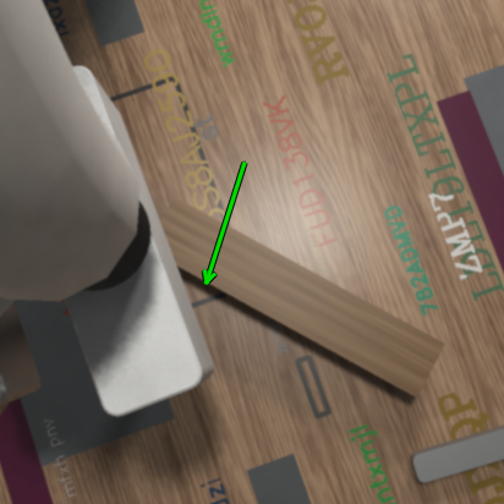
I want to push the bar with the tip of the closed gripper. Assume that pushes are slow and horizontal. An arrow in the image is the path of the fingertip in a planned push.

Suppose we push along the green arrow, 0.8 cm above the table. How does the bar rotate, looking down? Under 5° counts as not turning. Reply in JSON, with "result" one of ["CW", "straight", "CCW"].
{"result": "CCW"}
